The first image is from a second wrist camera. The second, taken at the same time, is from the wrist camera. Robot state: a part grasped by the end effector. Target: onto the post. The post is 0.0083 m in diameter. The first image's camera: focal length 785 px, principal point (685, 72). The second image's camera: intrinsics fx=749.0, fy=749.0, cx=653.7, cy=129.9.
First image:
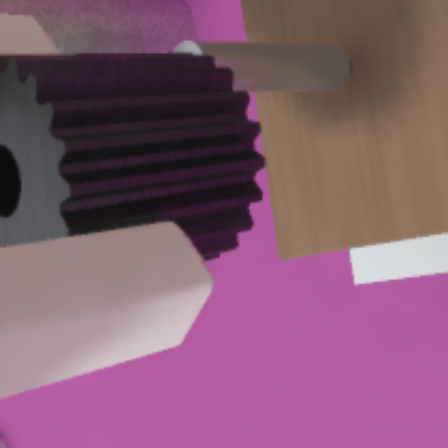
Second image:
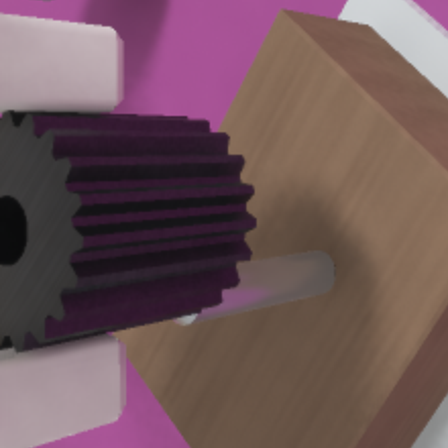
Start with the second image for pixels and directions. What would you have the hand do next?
Move the part 12.7 mm toward the bottom of the picture and 7.1 mm further from the camera. Then push it straight on.
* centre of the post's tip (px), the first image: (178, 67)
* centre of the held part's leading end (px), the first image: (198, 155)
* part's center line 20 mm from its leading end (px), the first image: (31, 177)
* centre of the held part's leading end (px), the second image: (186, 214)
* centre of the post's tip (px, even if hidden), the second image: (173, 300)
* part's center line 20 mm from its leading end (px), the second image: (33, 228)
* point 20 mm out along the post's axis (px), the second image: (21, 330)
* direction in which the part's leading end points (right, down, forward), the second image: [0.38, 0.02, 0.92]
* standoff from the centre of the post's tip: 1.5 mm
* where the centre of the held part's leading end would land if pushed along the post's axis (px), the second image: (195, 213)
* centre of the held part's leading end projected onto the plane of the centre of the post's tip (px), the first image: (209, 154)
